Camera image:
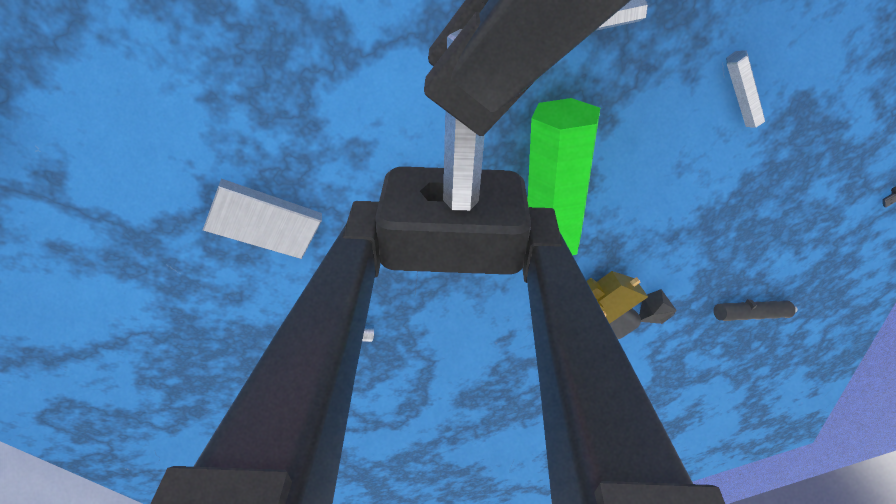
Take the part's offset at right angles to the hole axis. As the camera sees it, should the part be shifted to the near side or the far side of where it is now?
the far side
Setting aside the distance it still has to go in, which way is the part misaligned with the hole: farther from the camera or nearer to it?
Nearer
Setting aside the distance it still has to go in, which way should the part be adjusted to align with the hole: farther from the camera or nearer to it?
Farther
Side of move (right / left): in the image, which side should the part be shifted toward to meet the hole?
Left
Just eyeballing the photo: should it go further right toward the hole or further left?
It should go further left.
